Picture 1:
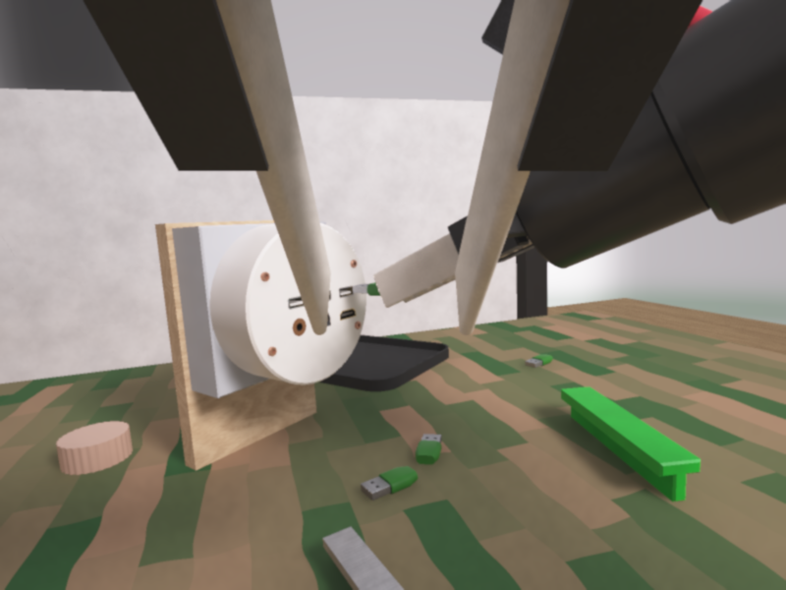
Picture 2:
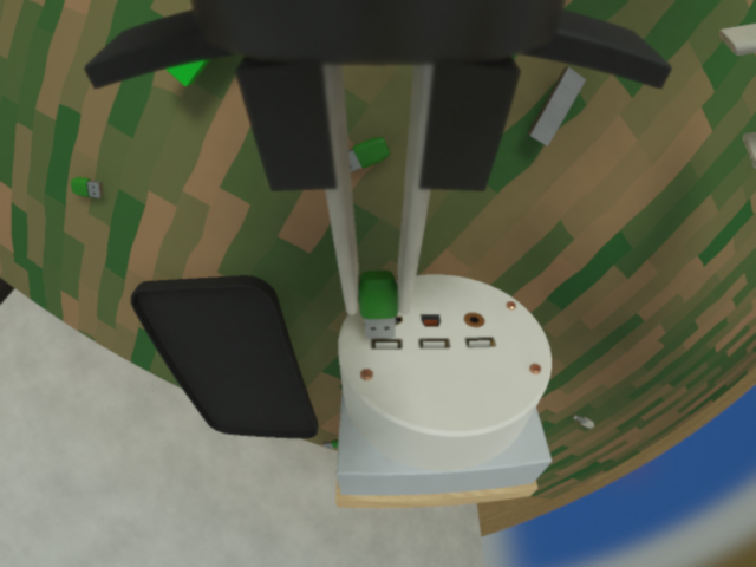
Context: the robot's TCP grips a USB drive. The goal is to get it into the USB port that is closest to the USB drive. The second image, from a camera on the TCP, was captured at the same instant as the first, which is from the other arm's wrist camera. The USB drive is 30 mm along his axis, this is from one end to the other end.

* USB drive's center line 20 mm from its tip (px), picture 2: [378, 297]
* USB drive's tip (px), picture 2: [380, 334]
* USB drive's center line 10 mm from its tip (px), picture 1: [371, 288]
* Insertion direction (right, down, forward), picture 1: [-0.80, -0.04, 0.60]
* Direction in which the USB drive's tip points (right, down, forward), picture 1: [-0.83, -0.03, 0.56]
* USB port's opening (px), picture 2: [386, 343]
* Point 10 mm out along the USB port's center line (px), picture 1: [358, 292]
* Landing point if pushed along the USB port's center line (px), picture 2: [380, 347]

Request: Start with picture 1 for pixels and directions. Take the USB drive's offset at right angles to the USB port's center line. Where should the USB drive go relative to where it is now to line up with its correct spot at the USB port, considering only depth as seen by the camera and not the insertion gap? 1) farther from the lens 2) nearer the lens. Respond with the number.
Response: 2

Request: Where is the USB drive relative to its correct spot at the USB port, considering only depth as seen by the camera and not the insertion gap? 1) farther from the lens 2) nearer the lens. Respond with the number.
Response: 1
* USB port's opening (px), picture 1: [346, 291]
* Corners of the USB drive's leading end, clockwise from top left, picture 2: [366, 330], [395, 329], [395, 337], [366, 338]
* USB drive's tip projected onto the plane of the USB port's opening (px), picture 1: [348, 287]
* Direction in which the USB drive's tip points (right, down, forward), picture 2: [0.05, 0.79, 0.61]
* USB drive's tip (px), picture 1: [358, 288]
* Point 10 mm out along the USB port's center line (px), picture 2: [386, 327]
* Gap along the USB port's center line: 8.3 mm
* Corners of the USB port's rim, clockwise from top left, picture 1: [339, 289], [352, 286], [353, 294], [339, 297]

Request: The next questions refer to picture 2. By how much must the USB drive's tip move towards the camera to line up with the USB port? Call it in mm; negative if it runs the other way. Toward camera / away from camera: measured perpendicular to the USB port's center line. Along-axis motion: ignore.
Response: -2.3

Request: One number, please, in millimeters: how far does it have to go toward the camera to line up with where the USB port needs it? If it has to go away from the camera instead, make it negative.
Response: -2.3 mm
